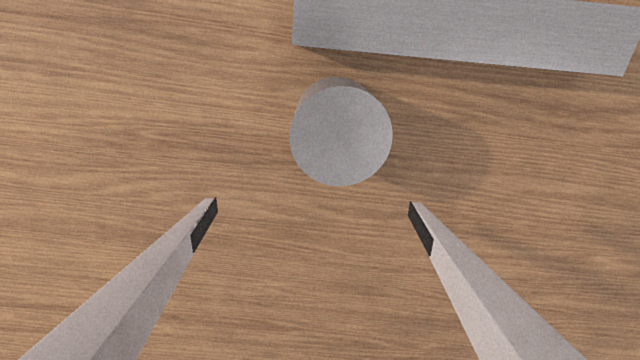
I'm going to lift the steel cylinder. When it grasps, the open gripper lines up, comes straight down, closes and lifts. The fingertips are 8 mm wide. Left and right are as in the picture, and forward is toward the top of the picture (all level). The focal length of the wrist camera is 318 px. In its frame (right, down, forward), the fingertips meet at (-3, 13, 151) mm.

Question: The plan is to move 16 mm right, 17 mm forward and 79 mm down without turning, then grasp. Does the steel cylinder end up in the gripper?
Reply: Yes

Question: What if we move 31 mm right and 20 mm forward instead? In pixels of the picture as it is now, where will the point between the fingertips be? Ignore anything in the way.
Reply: (382, 167)

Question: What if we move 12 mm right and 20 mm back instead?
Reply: (337, 241)

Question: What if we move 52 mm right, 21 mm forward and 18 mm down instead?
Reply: (416, 151)

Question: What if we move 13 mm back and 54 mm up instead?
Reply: (312, 318)

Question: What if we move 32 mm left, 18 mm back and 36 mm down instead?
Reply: (261, 204)

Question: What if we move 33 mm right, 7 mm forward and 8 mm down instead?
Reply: (381, 186)

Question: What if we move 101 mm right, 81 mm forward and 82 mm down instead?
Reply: (476, 25)
